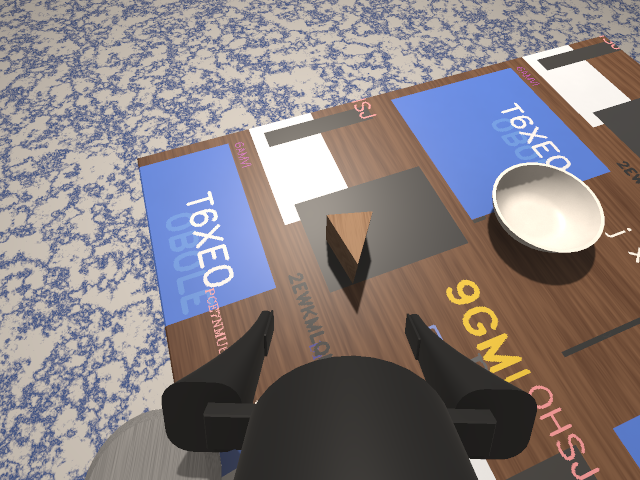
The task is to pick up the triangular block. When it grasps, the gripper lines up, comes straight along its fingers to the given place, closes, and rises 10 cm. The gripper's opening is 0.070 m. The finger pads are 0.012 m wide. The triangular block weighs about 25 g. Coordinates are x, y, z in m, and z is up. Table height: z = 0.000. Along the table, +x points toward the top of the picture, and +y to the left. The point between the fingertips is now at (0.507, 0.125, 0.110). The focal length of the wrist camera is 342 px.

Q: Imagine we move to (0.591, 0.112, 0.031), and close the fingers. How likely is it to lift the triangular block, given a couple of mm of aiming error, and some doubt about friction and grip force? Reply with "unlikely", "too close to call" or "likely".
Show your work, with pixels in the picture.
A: Open fingertips: (306, 245) and (388, 247)
Their height above the table: 0.031 m
Way in: clear.
The fingers overlap it by 0.024 m from their tips.
Width at the pads: 0.020 m
Once gripped, the pads press on it about 25° from head-on.
Weight: about 25 g
Center of mass: (350, 241)
The pads can hold that.
Answer: likely

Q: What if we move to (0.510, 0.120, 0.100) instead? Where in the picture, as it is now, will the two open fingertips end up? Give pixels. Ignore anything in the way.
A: (285, 319) and (410, 322)

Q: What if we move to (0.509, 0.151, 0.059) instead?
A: (244, 336) and (349, 338)

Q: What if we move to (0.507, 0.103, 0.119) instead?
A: (315, 315) and (453, 318)

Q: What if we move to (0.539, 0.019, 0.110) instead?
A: (462, 265) and (584, 267)
